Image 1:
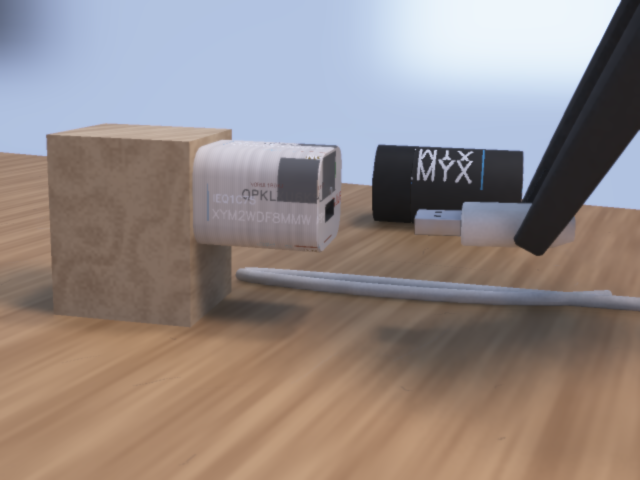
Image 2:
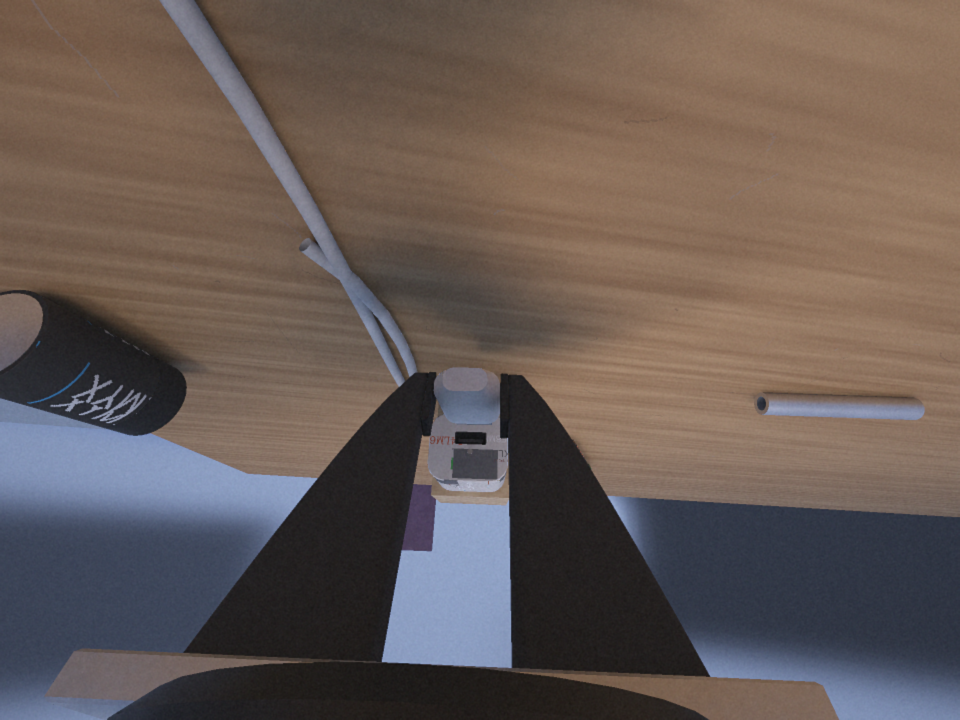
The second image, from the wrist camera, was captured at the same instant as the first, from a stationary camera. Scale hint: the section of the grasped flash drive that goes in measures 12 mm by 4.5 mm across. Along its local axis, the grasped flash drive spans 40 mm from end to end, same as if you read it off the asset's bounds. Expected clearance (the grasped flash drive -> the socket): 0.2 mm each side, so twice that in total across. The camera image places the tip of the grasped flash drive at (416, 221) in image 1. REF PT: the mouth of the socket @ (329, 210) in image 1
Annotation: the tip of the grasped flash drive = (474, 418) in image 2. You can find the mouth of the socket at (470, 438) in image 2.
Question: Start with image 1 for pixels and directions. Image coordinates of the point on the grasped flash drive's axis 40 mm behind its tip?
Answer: (572, 226)

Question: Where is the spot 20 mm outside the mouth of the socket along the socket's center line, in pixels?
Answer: (403, 214)

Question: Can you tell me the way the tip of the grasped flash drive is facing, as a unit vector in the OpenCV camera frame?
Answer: [-0.98, -0.03, 0.18]

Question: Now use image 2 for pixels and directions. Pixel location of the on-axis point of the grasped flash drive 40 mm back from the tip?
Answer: (464, 379)

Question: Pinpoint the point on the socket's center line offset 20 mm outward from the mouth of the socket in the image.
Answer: (468, 424)

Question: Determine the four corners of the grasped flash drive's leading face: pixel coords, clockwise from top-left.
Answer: (457, 411), (492, 412), (491, 425), (456, 424)

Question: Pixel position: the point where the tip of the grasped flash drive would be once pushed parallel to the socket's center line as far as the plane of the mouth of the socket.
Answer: (476, 435)

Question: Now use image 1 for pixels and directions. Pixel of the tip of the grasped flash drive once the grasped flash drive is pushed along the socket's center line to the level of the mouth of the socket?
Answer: (327, 216)

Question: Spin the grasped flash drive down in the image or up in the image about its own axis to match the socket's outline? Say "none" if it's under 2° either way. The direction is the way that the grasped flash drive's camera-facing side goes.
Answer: none

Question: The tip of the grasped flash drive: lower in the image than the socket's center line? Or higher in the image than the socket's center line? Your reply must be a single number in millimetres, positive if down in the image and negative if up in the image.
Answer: +1.7

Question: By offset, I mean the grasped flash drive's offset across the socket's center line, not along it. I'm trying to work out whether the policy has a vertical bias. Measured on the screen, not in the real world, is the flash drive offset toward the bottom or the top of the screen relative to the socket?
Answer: Bottom

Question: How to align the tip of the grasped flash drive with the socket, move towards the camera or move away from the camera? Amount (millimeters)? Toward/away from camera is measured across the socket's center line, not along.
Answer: Away, 2.0 mm

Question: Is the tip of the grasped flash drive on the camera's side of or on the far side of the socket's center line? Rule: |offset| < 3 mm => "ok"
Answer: ok

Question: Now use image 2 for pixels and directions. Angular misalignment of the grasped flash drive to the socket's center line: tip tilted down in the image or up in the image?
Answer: Up

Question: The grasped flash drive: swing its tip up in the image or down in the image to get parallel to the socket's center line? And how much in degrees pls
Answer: Down, 2°

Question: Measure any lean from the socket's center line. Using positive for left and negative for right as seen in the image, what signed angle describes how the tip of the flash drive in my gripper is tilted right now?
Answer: -2°

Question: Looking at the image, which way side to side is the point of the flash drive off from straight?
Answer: Right
